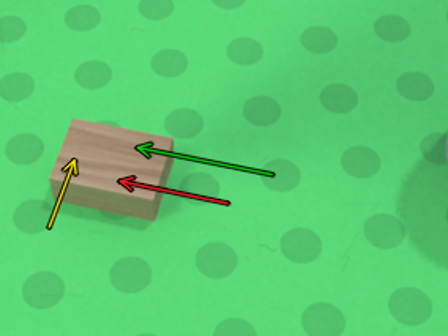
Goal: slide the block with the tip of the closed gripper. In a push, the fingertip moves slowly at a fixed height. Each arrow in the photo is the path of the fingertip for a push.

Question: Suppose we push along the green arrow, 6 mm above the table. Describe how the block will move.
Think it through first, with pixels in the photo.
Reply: The push goes from [272, 174] to [137, 147].
In the photo, it goes mostly left.
The center of mass is at [113, 169].
The push's line passes above the center of mass.
Pushing left, above the center of mass, turns it counterclockwise.
Answer: It slides, and turns counterclockwise by about 20° (seen from above).
